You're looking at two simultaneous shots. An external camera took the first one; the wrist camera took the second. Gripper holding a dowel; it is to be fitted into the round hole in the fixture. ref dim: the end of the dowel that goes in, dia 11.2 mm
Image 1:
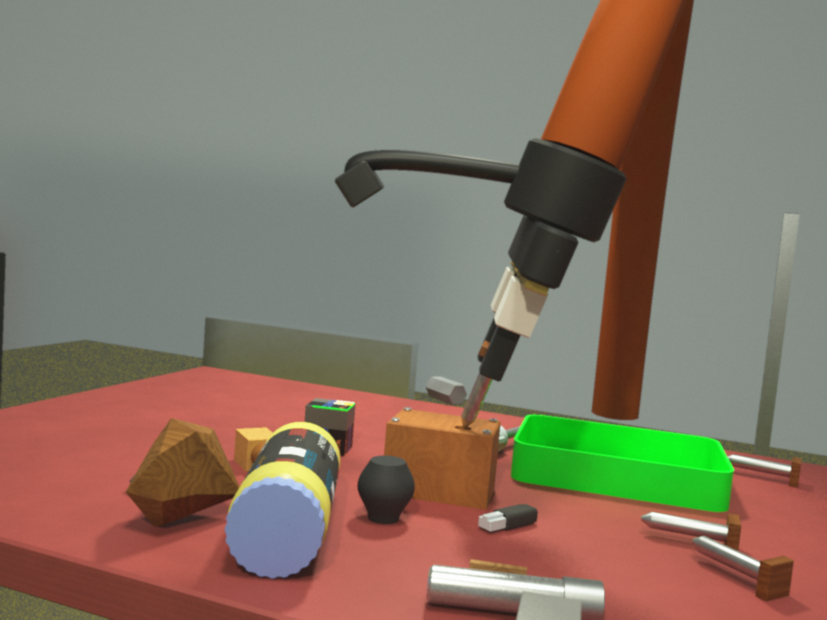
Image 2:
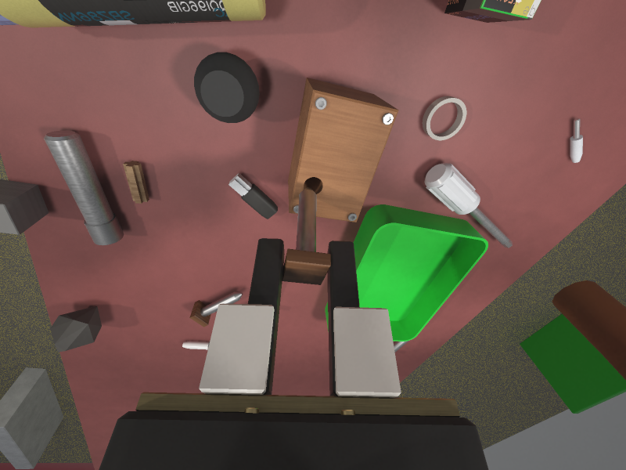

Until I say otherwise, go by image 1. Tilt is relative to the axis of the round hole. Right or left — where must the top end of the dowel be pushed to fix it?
It must be pushed to the left.
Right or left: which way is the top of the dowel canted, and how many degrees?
Right, 17 degrees
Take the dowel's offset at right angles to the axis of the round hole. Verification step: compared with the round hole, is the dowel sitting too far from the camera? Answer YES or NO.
NO
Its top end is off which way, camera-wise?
Toward the camera.
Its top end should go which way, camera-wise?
Away from the camera.
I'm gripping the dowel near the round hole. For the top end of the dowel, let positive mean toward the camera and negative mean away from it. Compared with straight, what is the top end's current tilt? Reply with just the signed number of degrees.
4
